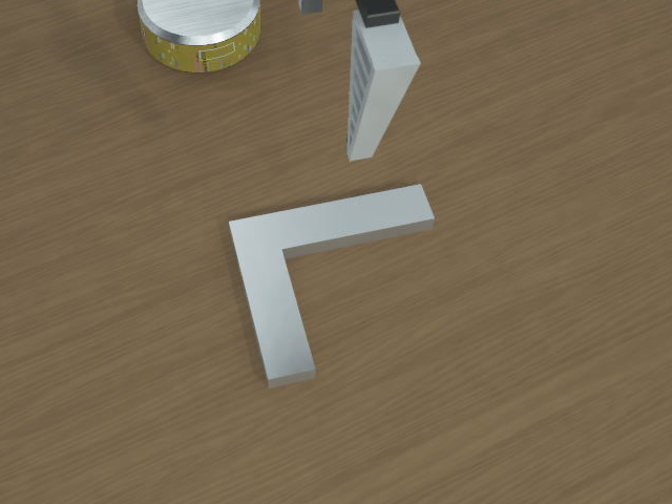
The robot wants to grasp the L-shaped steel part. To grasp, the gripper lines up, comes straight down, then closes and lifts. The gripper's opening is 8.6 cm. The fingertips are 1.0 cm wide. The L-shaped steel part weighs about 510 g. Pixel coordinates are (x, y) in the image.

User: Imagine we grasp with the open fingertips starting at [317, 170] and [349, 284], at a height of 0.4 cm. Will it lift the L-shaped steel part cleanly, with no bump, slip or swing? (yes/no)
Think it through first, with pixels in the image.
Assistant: Way in: clear.
The fingers overlap it by 0.8 cm from their tips.
Width at the pads: 2.6 cm
Once gripped, the pads press on it head-on.
Weight: about 510 g
Center of mass: [310, 260], 3.1 cm horizontally from the middle of where it's gripped
The pads can hold that.
Answer: yes
